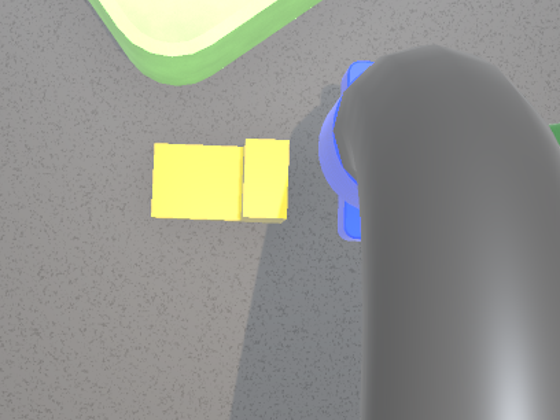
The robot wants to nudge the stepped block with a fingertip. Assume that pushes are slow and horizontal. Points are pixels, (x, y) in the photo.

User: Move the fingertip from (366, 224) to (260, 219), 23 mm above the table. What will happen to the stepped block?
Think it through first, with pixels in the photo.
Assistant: In the photo, it goes mostly left.
The center of mass is at (239, 182).
The push's line passes below the center of mass.
Pushing left, below the center of mass, turns it clockwise.
Answer: It slides, and turns clockwise by about 15° (seen from above).
